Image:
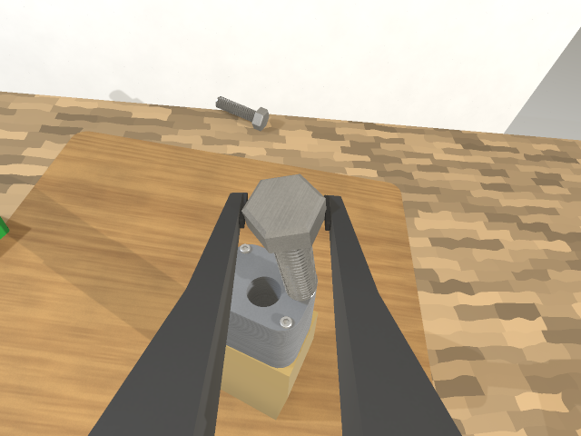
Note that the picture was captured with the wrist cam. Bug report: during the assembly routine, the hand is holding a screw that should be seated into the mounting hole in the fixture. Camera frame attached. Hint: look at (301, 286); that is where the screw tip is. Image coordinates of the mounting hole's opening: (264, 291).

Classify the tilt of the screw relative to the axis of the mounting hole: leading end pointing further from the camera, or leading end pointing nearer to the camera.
Further
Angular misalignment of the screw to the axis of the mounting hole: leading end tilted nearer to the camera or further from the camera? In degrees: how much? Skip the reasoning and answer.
9° further
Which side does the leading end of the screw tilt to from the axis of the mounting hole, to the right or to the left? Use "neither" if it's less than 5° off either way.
Right
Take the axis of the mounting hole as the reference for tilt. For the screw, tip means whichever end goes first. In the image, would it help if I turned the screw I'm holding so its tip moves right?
No
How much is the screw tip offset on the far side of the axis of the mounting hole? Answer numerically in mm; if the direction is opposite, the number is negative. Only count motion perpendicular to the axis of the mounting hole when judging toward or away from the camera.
1
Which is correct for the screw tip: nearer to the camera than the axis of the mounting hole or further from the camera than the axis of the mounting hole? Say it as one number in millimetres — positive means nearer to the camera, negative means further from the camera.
-1
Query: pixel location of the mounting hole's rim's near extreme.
(262, 307)
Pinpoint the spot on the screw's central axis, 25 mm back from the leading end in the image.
(295, 262)
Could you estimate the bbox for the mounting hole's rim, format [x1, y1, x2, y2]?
[246, 276, 281, 307]
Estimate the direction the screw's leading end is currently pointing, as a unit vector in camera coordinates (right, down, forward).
[0.11, 0.57, 0.81]
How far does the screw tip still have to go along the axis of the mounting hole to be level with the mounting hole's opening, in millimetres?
4 mm
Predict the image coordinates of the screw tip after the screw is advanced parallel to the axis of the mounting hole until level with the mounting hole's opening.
(300, 291)
